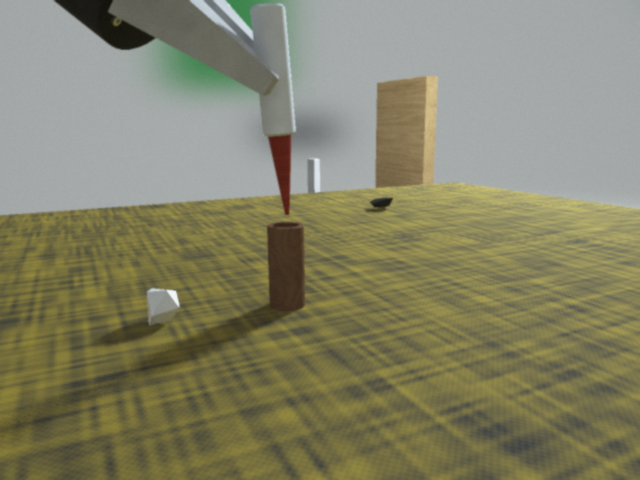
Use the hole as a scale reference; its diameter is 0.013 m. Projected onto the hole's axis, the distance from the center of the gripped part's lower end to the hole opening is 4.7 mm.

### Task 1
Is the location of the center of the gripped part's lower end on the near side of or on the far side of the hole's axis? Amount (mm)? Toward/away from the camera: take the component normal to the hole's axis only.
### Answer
Hard to tell from this view: somewhere between 3.0 mm to the near side and 8.0 mm to the far side. A closer look or another angle would help.

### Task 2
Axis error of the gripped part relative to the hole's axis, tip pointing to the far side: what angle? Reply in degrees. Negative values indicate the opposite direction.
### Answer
3

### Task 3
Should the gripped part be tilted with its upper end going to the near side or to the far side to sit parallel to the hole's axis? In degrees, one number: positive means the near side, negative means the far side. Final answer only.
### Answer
-3
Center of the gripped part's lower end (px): (287, 214)
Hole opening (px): (285, 224)
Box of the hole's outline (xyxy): [272, 222, 298, 227]
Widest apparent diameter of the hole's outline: 27 px
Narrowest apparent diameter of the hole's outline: 5 px
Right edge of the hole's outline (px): (298, 224)
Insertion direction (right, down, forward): [0.01, 0.97, 0.22]
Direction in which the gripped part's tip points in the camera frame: [0.07, 0.96, 0.28]
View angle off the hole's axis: 79 deg
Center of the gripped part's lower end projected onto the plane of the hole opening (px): (287, 224)
